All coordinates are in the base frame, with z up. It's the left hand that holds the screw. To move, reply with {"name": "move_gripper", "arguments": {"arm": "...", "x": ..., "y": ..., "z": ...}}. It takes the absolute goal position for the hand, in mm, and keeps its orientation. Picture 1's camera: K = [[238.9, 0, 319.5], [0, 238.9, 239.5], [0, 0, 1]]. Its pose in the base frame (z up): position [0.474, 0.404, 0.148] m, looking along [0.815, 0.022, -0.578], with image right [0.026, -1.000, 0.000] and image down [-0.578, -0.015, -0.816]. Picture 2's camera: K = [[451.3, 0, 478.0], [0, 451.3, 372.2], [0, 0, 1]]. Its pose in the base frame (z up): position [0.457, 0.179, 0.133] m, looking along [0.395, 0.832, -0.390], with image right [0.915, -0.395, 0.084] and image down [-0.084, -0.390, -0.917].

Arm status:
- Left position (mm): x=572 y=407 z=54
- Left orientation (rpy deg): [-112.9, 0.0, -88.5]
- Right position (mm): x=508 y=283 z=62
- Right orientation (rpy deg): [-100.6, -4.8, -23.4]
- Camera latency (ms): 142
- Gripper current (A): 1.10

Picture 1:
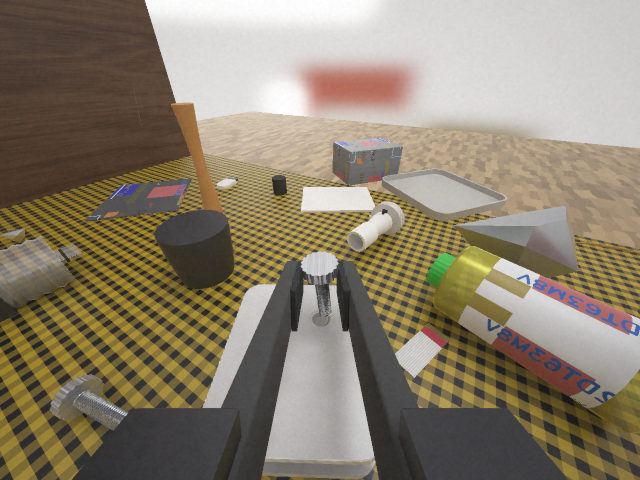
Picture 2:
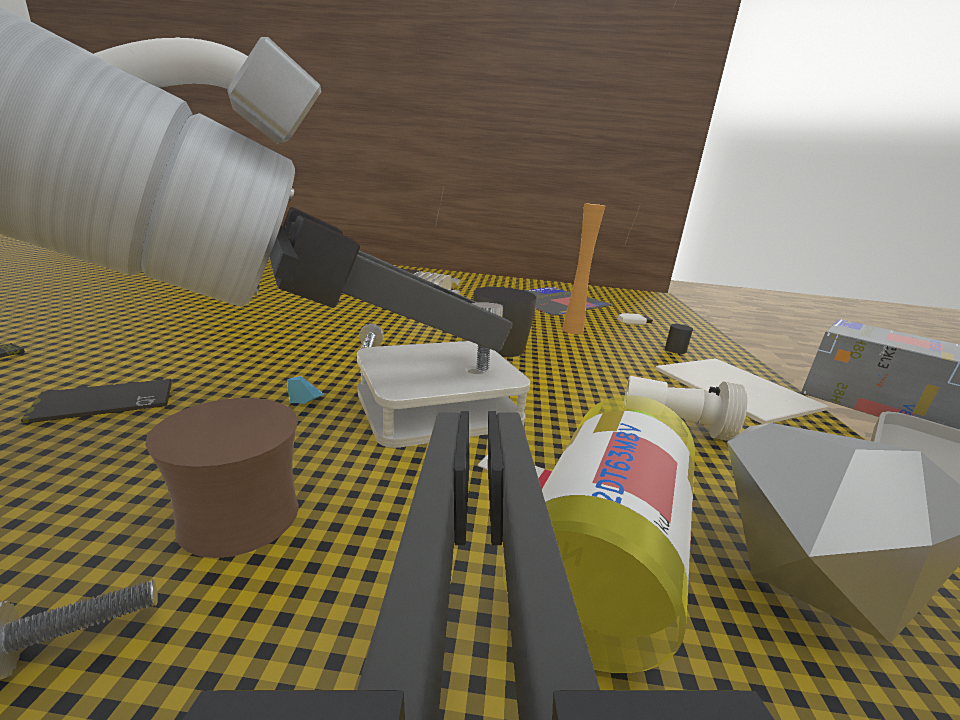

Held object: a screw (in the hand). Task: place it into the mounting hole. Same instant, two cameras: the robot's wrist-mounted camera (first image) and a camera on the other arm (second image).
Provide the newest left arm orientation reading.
[-112.9, 0.0, -88.5]

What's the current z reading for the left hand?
54 mm

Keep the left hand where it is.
{"name": "move_gripper", "arguments": {"arm": "left", "x": 572, "y": 407, "z": 54}}
